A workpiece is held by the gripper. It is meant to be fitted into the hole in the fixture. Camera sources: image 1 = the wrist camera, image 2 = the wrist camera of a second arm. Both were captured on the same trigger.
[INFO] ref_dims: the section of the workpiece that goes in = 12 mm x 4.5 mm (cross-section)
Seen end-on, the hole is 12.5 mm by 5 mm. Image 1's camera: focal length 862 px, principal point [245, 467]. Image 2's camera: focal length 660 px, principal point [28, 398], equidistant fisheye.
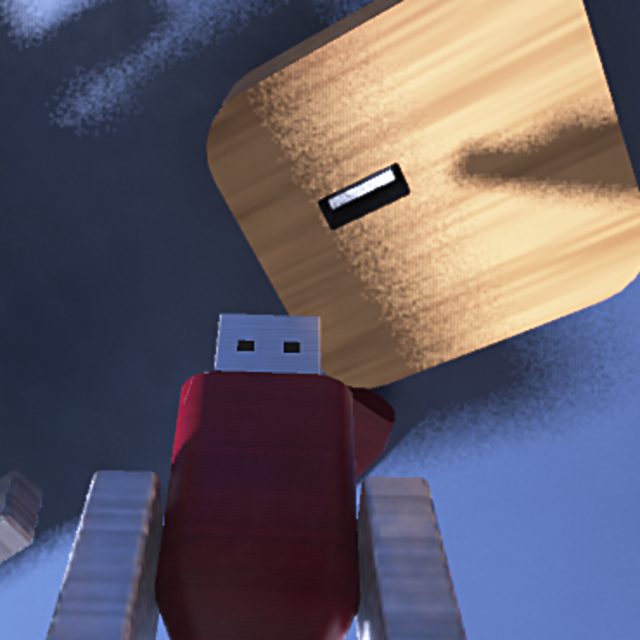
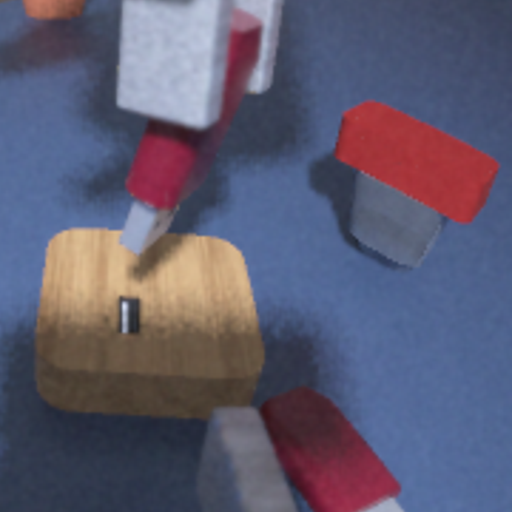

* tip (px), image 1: [270, 328]
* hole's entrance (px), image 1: [363, 197]
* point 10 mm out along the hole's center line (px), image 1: [362, 223]
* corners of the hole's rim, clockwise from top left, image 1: [316, 201], [397, 161], [412, 193], [331, 231]
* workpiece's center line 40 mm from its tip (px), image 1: [255, 621]
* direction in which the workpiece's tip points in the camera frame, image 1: [0.05, -0.77, 0.64]
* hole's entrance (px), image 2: [129, 314]
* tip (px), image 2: [143, 236]
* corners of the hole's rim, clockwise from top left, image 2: [118, 296], [140, 297], [141, 334], [118, 333]
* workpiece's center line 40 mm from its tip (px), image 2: [225, 38]
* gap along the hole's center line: 29.4 mm
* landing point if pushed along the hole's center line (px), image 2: [131, 351]
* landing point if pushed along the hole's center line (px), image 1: [290, 234]
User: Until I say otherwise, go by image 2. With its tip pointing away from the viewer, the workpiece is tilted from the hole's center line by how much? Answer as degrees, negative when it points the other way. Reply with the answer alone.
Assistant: 2
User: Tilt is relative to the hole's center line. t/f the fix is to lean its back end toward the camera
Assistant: false
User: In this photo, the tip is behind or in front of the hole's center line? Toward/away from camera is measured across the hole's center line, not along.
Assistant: in front
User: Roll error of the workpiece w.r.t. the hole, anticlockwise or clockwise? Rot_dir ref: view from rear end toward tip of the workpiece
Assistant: clockwise
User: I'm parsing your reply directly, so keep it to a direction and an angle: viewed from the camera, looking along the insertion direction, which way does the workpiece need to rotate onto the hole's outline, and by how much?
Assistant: counterclockwise 30°
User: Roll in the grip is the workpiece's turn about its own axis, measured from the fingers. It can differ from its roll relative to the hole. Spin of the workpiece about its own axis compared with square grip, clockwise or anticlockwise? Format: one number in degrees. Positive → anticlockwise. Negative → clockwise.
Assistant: 0
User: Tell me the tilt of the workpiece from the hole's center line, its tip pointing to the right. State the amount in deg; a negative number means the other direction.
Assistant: -14
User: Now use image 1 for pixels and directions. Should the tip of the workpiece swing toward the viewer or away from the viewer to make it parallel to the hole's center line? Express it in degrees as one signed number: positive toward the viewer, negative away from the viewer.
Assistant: -13
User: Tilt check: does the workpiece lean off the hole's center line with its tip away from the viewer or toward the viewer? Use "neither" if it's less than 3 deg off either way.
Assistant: toward
